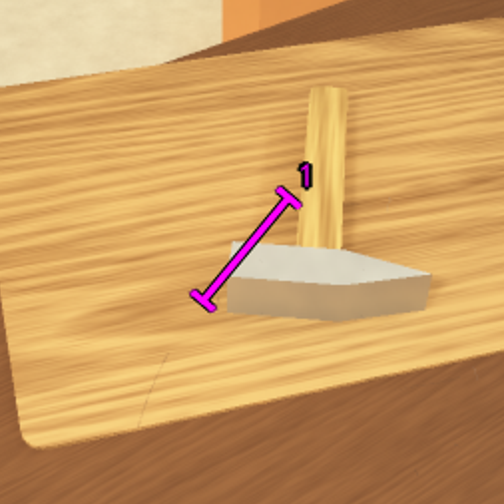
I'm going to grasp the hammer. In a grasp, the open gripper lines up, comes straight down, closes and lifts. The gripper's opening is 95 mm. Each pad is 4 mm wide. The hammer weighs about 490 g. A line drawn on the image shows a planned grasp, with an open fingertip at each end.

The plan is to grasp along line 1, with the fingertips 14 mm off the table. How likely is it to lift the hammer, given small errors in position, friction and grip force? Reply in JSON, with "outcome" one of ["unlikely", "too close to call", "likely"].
{"outcome": "unlikely"}
